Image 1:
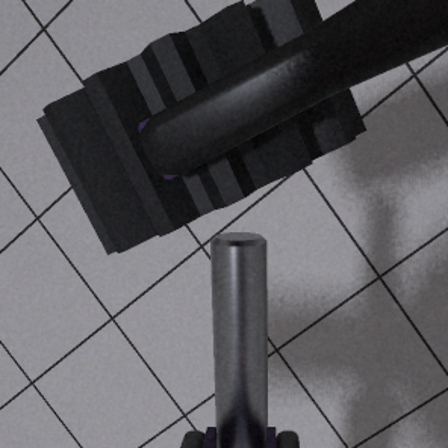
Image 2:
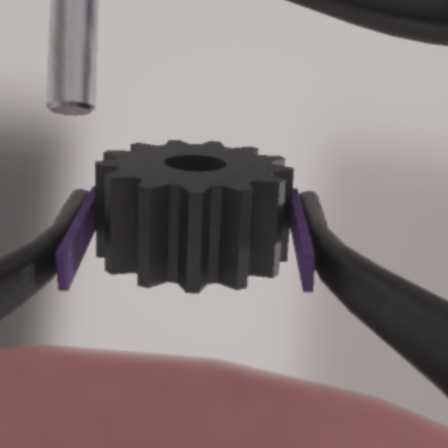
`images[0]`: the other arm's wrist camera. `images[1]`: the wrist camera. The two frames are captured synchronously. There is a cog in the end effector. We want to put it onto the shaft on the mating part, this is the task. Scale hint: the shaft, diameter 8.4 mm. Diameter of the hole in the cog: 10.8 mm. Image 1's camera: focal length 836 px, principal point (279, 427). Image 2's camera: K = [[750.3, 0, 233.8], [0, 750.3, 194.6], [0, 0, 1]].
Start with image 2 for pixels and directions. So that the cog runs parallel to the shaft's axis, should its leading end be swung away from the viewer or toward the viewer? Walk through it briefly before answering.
If it were straight, the cog would be seen about 80° from end-on
It's seen about 105° from end-on
Its back end leans 105 - 80 = 25° away from the viewer, so its leading end points toward the viewer
=> away
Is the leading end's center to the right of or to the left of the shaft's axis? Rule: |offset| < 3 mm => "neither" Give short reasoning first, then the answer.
Leading end at (195, 162), shaft at (70, 111)
Gap along the axis ≈ 9.0 mm
Pushed straight on, it lands at (196, 111)
Its miss has a component of 125.3 px to the right
Scale that way ≈ 5.85 px/mm
Offset = 125.3 / 5.85 = 21.4 mm
=> right
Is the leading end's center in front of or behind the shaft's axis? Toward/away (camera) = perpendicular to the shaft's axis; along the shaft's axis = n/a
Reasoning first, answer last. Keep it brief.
Image 2: leading end at (195, 162), shaft at (70, 111)
Image 1: leading end at (235, 192), shaft at (238, 236)
Let g be the gap along the axis, d the offset away from image 2's camera, and s the offset to the right in image 2
s ≈ 21.4 mm
In image 2 it looks 7.6 mm out along the axis: 0.97 g + 0.23 d - 0.02 s = 7.6
In image 1 it looks -0.3 mm across the axis (right is positive): -0.99 d - 0.17 s = -0.3
Solving: g = 9.1 mm, d = -3.4 mm
=> in front
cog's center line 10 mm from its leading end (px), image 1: (197, 111)
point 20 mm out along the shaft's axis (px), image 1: (235, 90)
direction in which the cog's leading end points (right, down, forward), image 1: [0.42, 0.85, 0.32]
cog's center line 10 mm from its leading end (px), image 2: (193, 218)
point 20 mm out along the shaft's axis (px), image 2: (66, 226)
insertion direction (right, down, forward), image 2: [0.01, -0.99, 0.13]
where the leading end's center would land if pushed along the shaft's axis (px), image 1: (236, 267)
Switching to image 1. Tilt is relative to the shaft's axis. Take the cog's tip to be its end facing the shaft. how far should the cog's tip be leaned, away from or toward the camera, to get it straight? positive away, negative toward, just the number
+4°
